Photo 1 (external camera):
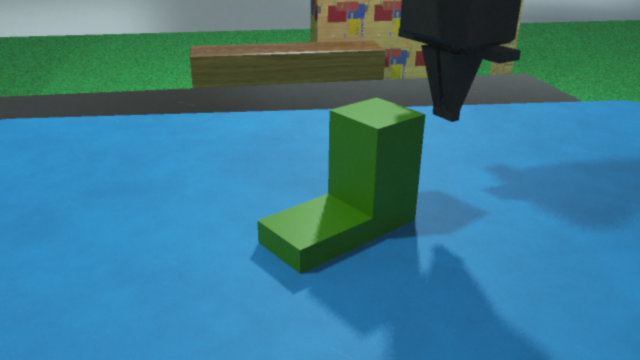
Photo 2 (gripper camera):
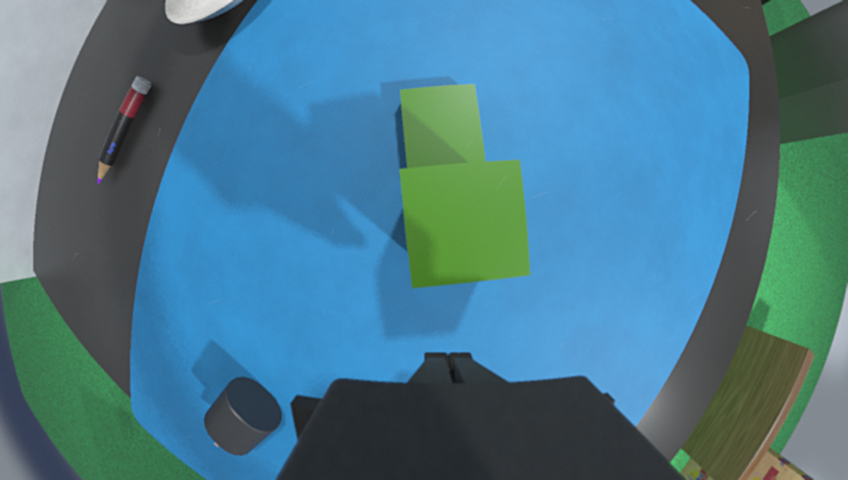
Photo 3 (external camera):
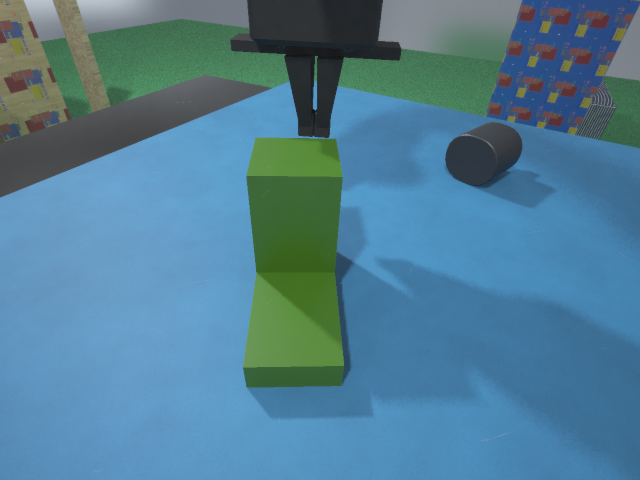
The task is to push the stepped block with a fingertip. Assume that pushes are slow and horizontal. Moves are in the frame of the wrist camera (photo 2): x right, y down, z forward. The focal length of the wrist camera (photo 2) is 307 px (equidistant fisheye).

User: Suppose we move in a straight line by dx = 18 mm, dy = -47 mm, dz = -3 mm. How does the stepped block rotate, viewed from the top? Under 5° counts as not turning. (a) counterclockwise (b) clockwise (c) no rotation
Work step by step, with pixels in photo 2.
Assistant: The push goes from (447, 359) to (496, 246).
In photo 2, it goes mostly up.
The center of mass is at (453, 199). Projected to the push's height, it's at (460, 193).
The push's line passes right of the center of mass.
Pushing up, right of the center of mass, turns it counterclockwise.
Answer: a
